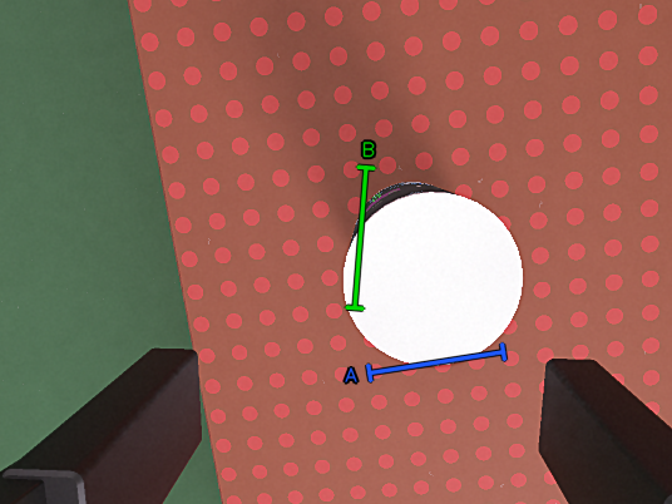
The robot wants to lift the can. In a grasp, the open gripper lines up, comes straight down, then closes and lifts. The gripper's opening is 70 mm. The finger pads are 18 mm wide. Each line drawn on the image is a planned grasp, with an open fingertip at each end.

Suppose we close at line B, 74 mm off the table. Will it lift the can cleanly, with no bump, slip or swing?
No.
